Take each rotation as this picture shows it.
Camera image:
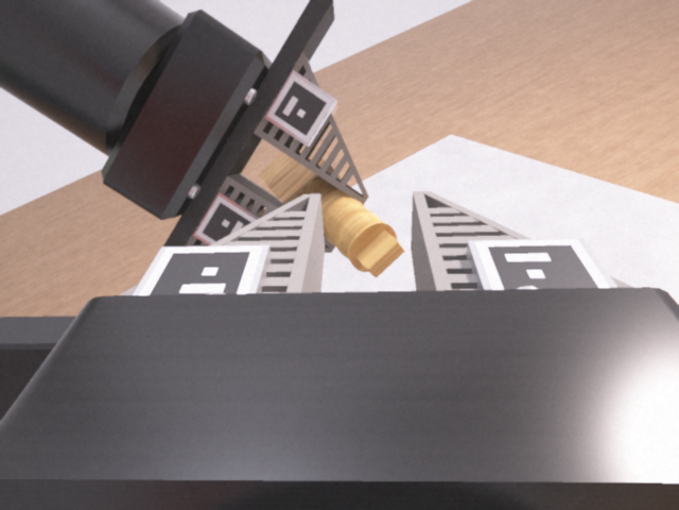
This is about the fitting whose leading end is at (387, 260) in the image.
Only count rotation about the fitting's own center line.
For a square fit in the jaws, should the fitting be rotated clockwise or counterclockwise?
Counterclockwise
